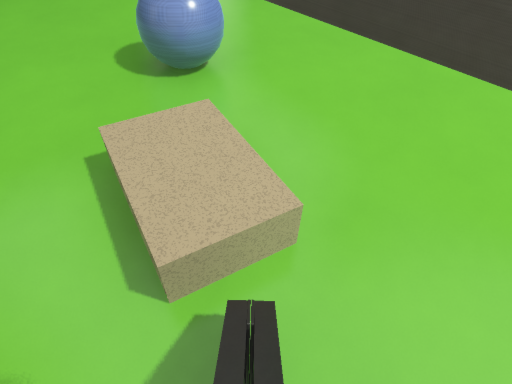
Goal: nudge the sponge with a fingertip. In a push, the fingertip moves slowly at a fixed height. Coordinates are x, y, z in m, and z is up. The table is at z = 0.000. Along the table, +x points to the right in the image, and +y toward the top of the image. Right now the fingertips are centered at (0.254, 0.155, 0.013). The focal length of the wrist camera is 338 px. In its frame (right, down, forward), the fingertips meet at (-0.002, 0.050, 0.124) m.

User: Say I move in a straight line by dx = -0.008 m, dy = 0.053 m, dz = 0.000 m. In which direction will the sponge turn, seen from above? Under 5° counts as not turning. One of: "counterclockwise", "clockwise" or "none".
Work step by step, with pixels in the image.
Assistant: The push goes from (250, 327) to (233, 216).
In the image, it goes mostly up.
The center of mass is at (192, 182).
The push's line passes right of the center of mass.
Pushing up, right of the center of mass, turns it counterclockwise.
Answer: counterclockwise

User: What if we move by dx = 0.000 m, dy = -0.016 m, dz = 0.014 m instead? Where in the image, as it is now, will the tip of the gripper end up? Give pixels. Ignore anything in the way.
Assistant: (250, 360)
